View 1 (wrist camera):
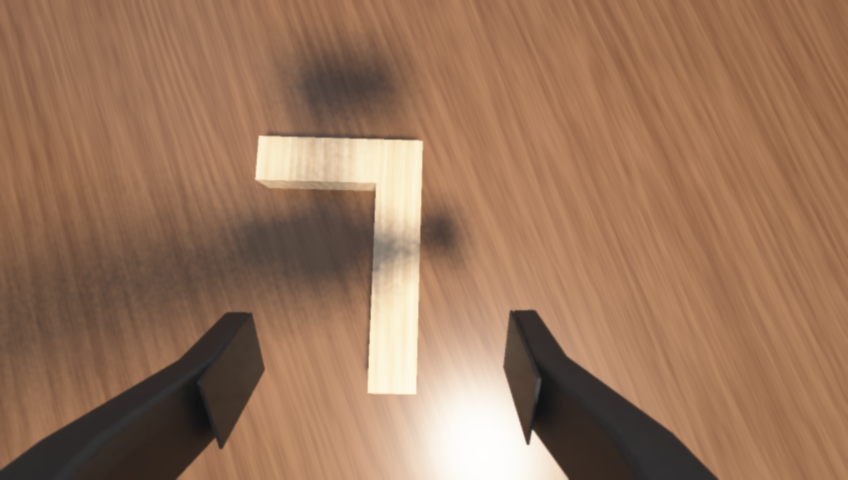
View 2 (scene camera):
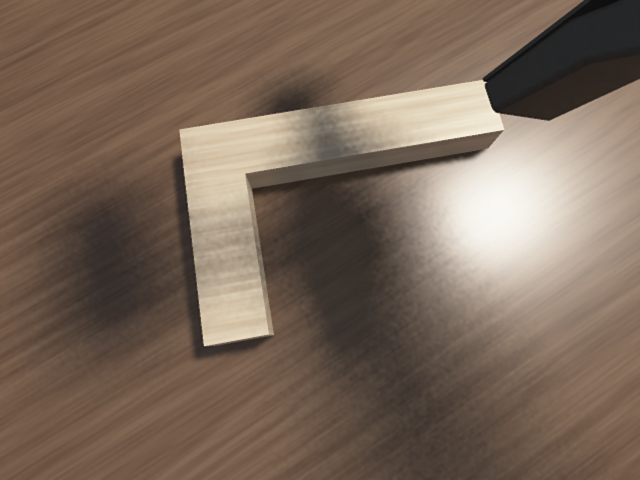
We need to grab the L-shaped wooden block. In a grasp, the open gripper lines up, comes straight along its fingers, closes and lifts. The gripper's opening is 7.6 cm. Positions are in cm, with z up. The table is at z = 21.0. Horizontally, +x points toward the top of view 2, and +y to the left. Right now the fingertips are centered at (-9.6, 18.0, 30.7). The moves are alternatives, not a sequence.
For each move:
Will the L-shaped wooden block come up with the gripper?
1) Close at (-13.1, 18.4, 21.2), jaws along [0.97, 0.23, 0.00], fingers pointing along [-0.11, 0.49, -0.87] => No.
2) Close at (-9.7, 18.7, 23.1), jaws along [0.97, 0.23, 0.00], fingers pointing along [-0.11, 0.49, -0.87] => Yes.
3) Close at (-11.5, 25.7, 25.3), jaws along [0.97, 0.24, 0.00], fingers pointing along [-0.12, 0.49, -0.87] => No.
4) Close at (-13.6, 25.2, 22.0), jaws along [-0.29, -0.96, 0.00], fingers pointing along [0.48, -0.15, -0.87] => Yes.
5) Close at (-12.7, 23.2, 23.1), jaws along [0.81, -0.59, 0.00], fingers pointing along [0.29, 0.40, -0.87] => No.
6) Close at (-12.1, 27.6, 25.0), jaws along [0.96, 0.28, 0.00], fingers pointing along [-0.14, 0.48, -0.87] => No.
